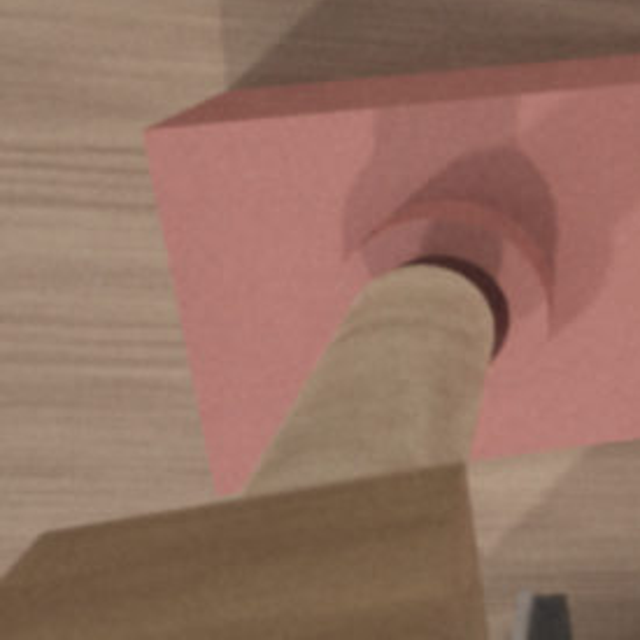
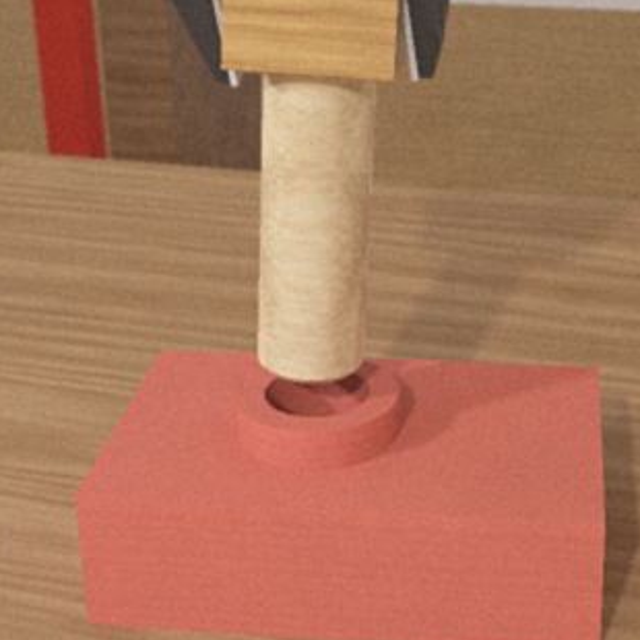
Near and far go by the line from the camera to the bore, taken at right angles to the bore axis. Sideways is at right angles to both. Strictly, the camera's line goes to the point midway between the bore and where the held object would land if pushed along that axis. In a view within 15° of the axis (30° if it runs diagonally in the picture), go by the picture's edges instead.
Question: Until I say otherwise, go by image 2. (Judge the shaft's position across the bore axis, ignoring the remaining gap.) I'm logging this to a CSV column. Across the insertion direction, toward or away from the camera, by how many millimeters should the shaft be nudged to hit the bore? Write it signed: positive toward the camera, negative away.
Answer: 1.7
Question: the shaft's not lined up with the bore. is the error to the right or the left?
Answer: to the left
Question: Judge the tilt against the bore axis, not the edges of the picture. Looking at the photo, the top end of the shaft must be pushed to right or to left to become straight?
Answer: left
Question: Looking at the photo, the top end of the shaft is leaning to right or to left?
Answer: right
